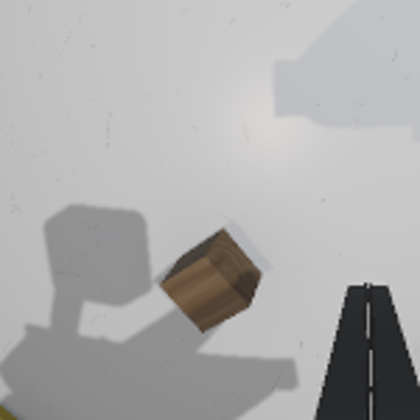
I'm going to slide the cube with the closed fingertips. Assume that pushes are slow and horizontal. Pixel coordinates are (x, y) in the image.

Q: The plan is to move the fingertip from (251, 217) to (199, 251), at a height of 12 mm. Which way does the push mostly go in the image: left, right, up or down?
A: left

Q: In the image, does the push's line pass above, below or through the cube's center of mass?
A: Above it

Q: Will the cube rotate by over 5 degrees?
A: Yes
